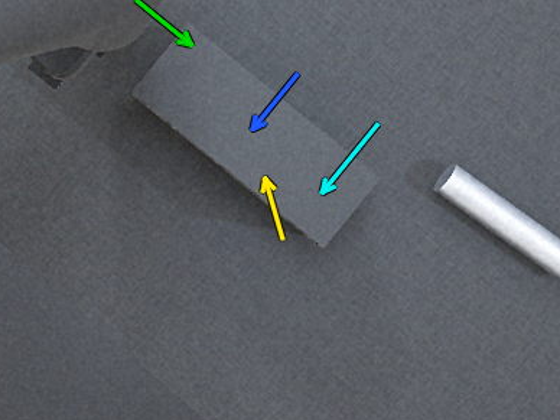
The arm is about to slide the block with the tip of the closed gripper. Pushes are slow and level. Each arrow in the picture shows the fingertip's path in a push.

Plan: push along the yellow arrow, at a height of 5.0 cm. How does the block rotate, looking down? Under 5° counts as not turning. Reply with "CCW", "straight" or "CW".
CCW
